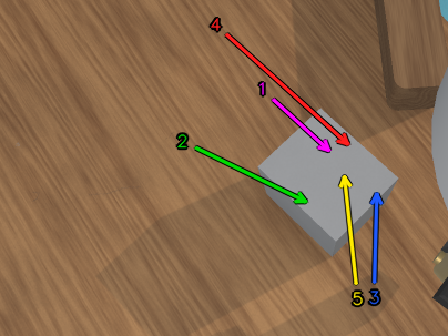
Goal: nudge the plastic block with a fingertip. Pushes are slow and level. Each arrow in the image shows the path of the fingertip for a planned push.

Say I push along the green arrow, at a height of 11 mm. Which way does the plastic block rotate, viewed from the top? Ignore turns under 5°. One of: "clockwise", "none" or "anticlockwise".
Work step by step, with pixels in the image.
The push goes from (196, 148) to (305, 201).
In the image, it goes mostly right.
The center of mass is at (326, 186). Projected to the push's height, it's at (326, 191).
The push's line passes below the center of mass.
Pushing right, below the center of mass, turns it counterclockwise.
Answer: anticlockwise
